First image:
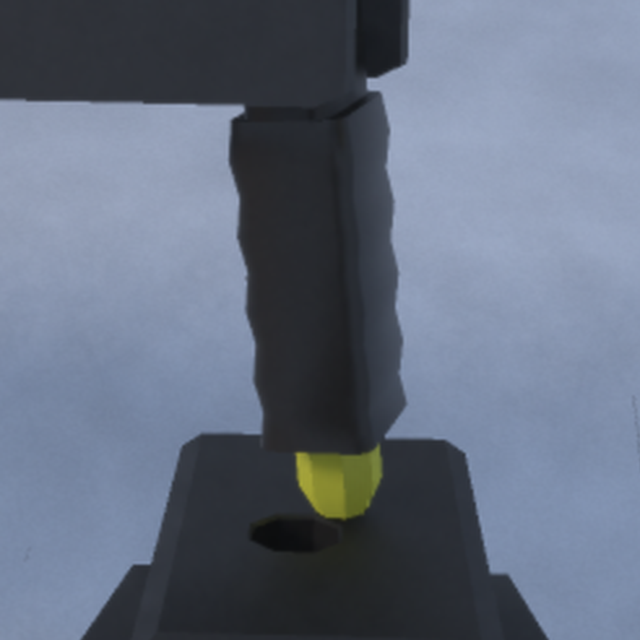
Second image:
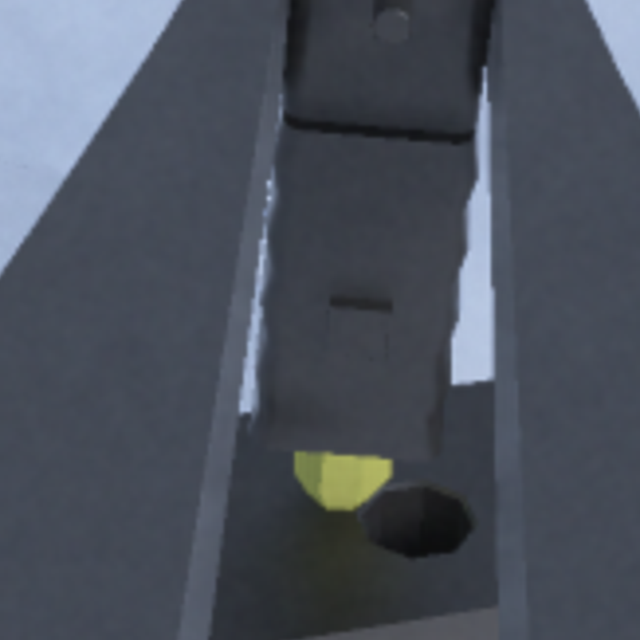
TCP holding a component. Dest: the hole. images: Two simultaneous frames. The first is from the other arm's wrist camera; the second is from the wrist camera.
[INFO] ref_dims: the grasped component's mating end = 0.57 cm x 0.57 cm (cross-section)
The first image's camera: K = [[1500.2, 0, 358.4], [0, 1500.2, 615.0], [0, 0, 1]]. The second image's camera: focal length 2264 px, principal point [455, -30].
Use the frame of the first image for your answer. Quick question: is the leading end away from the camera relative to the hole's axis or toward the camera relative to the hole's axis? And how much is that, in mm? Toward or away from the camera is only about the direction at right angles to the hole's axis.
away, 3.9 mm

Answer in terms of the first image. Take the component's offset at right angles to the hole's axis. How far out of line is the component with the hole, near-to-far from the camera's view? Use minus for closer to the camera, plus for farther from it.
+3.9 mm
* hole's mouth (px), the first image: [295, 532]
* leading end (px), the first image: [342, 507]
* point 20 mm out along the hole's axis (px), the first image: [300, 256]
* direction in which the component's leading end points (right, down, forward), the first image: [0.07, 0.88, 0.47]
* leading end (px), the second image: [339, 486]
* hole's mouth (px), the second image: [417, 518]
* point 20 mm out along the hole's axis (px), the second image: [436, 233]
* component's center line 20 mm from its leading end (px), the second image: [367, 224]
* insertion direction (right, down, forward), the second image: [-0.06, 0.90, 0.44]
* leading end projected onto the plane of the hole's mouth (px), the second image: [339, 491]
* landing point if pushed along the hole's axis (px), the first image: [342, 512]

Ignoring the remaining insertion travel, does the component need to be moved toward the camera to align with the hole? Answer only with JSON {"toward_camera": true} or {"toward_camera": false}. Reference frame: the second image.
{"toward_camera": true}

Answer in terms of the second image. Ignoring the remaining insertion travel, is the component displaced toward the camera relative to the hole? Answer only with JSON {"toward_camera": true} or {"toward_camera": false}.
{"toward_camera": false}
